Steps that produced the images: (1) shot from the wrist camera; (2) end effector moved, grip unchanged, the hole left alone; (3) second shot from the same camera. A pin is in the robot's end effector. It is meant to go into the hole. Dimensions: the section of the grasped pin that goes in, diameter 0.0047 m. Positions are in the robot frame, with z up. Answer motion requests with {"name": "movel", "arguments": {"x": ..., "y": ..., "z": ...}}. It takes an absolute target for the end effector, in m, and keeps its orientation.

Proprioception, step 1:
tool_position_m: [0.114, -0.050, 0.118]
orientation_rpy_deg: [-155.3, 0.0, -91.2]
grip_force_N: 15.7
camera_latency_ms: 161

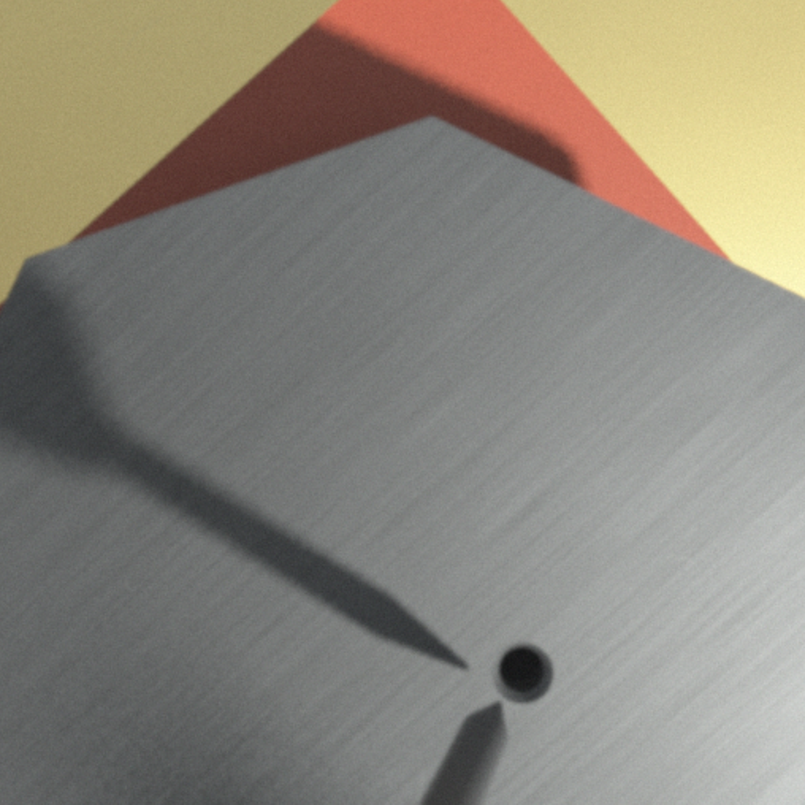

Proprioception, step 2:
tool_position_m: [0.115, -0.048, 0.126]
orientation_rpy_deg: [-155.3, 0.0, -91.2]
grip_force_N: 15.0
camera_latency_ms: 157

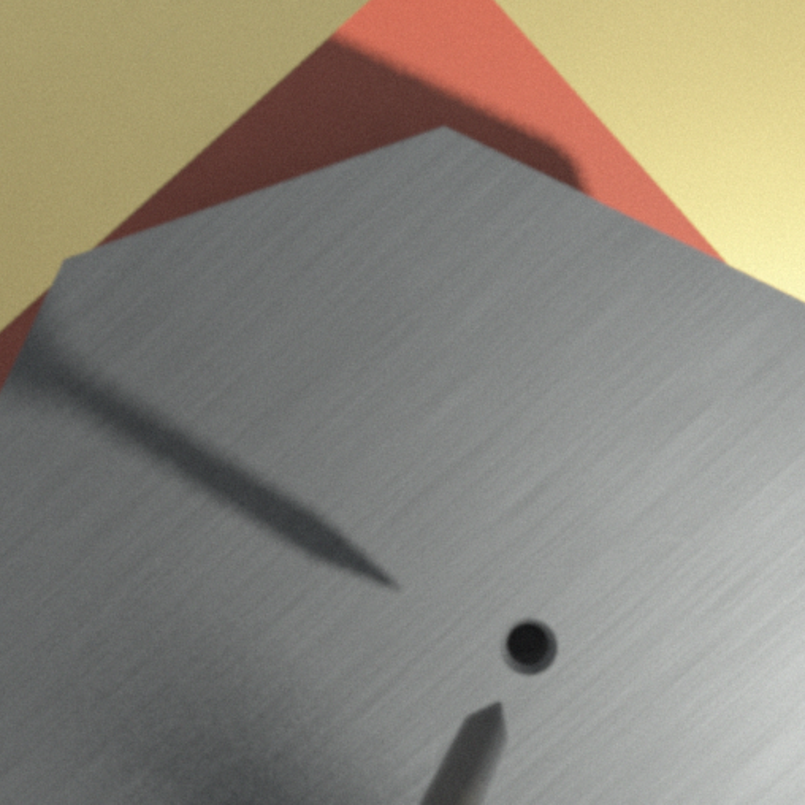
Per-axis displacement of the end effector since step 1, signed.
[0.001, 0.002, 0.008]
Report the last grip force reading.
15.0 N
